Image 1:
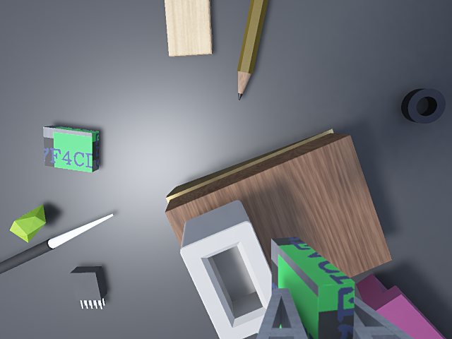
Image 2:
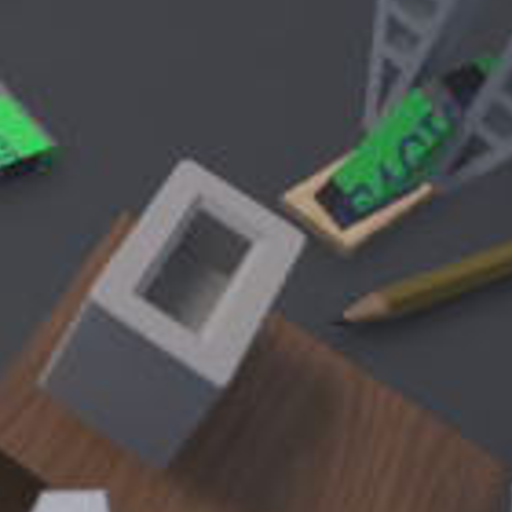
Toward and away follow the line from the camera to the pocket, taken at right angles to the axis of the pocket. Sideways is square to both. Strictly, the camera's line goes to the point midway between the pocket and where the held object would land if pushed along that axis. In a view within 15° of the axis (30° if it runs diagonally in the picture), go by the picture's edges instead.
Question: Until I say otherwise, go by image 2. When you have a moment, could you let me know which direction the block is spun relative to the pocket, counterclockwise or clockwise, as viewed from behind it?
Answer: Clockwise

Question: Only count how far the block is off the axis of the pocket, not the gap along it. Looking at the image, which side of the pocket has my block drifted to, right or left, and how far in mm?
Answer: Right, 16 mm

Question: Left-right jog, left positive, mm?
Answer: 16 mm

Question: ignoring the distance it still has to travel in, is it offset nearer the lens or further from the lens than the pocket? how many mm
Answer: further from the lens, 12 mm

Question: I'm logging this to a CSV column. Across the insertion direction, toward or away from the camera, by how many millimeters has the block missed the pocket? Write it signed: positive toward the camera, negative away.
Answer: -12

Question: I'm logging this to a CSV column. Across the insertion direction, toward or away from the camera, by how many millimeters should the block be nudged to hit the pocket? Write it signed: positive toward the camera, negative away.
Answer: 12

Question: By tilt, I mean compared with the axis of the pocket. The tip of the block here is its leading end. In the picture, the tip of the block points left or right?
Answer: left
